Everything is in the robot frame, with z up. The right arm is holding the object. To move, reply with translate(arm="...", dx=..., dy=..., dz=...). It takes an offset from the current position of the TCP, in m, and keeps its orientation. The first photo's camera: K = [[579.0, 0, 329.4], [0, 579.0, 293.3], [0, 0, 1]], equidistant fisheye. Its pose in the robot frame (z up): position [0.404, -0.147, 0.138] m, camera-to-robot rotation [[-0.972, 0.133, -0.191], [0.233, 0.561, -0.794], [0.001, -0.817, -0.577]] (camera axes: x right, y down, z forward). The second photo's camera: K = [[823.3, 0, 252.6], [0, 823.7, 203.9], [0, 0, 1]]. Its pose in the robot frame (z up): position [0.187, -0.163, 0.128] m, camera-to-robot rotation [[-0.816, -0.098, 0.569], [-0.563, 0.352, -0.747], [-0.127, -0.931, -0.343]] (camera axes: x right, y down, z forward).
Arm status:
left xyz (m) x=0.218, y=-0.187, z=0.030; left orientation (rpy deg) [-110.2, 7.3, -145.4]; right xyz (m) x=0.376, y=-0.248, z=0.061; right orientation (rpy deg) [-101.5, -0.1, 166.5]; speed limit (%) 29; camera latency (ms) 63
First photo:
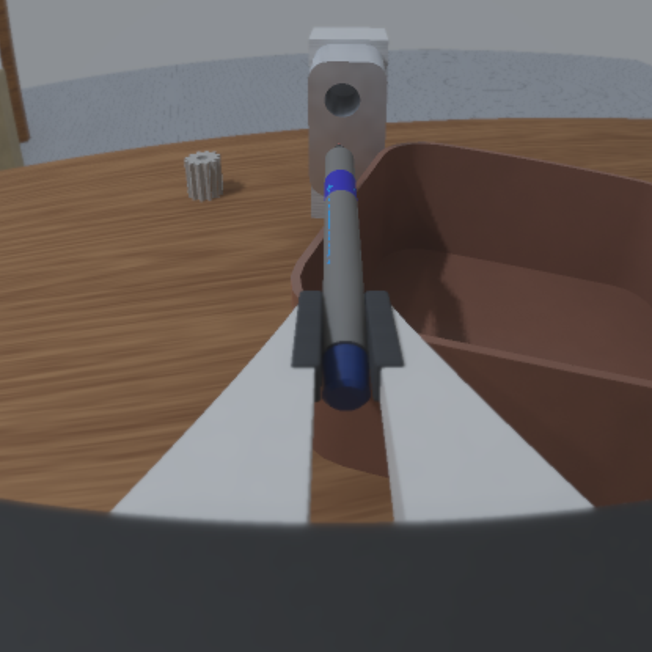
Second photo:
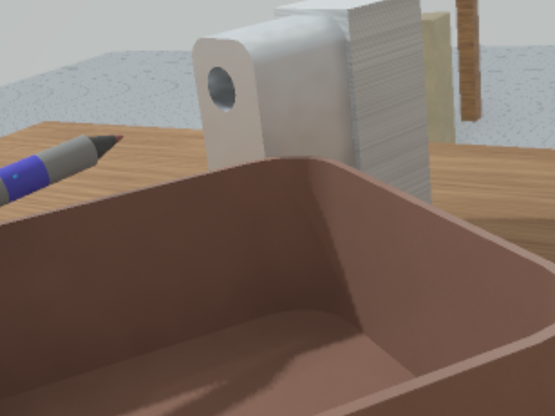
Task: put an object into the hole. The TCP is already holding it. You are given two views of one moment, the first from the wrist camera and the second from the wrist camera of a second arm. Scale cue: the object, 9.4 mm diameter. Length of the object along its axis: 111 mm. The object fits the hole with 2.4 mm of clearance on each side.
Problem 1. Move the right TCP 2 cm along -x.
translate(arm="right", dx=-0.020, dy=0.000, dz=0.000)
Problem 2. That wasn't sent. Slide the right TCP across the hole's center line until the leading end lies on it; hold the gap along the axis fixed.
translate(arm="right", dx=0.000, dy=0.000, dz=0.005)
